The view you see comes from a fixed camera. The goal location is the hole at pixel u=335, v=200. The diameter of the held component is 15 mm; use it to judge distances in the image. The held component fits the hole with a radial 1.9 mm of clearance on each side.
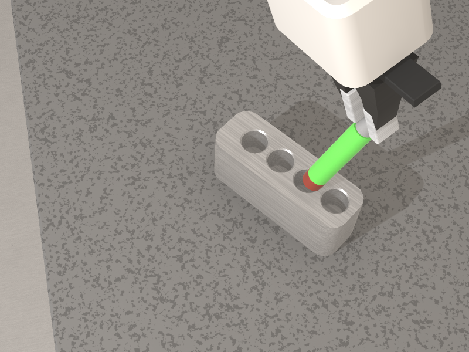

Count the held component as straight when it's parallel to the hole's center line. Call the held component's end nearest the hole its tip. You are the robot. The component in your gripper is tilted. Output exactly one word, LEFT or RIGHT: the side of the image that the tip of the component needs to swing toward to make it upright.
RIGHT

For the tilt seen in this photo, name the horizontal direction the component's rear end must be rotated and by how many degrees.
Left, 19°

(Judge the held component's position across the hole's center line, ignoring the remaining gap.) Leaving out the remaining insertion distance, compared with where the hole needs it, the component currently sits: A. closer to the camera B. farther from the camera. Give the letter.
B

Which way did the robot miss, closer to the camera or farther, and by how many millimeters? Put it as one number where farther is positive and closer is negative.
+5.8 mm

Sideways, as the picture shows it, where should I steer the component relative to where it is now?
Further right

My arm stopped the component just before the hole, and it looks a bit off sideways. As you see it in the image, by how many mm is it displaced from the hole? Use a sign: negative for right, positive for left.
+18.6 mm

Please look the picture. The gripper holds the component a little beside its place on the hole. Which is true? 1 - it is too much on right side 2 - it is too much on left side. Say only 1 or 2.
2
